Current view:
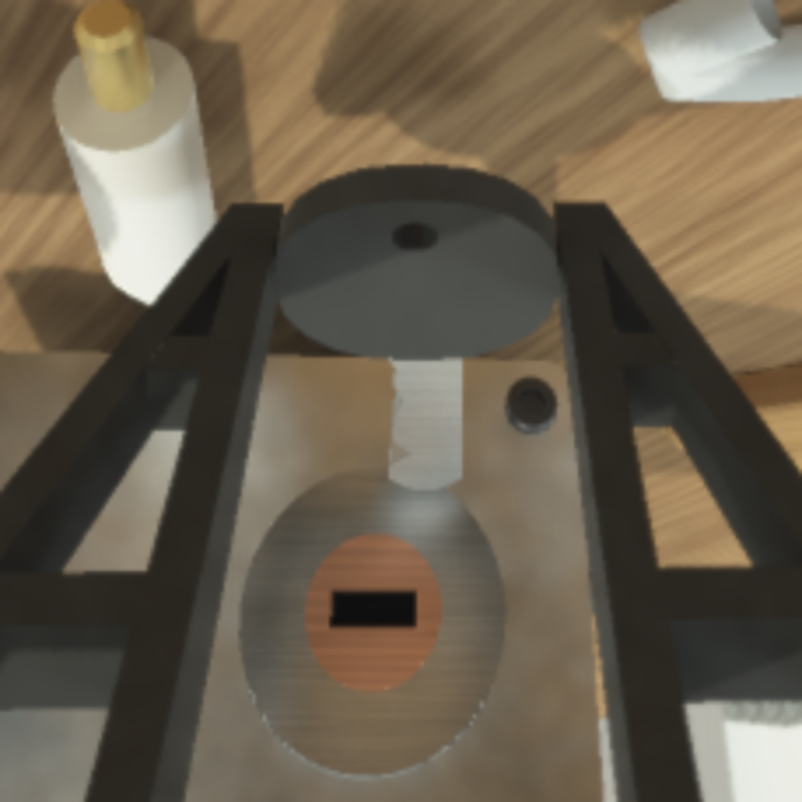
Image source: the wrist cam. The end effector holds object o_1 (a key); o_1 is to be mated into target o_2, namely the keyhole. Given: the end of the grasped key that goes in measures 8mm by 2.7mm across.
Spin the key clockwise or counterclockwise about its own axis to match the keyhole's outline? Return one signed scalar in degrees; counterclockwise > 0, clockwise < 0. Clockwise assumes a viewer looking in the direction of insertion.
0

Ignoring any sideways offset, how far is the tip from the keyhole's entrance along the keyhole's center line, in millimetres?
Can't tell exactly when looking along the axis: roughly 0 to 5 mm. A look from the side would settle it.
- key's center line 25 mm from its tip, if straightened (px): [434, 394]

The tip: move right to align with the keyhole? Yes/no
no

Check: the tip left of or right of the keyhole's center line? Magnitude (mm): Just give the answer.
5 mm right

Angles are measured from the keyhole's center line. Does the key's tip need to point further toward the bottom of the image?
No
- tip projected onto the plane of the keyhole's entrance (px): [424, 481]
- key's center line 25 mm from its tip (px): [420, 359]
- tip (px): [425, 478]

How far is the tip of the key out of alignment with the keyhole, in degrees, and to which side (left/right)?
3 degrees, right

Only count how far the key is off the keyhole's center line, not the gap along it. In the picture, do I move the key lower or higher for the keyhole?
Move it lower in the picture.

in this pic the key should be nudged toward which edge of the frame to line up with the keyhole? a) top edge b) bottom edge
b
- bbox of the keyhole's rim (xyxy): [329, 590, 416, 629]
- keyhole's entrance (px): [373, 609]
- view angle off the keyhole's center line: 11°
